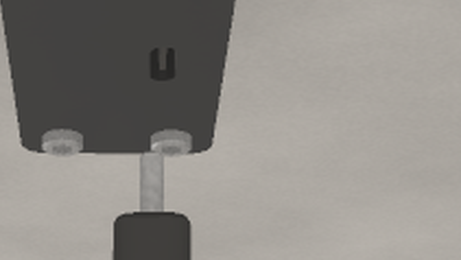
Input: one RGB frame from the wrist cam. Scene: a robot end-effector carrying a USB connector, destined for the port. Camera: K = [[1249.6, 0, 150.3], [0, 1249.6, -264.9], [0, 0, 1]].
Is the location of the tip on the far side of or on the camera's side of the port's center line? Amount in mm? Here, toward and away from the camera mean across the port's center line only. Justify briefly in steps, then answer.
Tip at (151, 164), port at (163, 64)
Gap along the axis ≈ 12.5 mm
Pushed straight in, it lands at (151, 56)
Its miss has a component of 7.8 px towards the camera
Scale that way ≈ 3.76 px/mm
Offset = 7.8 / 3.76 = 2.1 mm
Answer: 2.1 mm to the camera's side
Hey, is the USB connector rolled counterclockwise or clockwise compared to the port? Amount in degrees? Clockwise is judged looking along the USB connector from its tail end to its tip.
1 degree counterclockwise
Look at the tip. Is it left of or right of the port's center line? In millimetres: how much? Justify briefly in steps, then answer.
Tip at (151, 164), port at (163, 64)
Gap along the axis ≈ 12.5 mm
Pushed straight in, it lands at (151, 56)
Its miss has a component of 11.7 px left
Scale that way ≈ 8.69 px/mm
Offset = 11.7 / 8.69 = 1.3 mm
Answer: 1.3 mm left
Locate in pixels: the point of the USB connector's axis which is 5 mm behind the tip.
(152, 211)
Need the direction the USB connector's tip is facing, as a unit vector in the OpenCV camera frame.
[0.00, -0.77, 0.63]
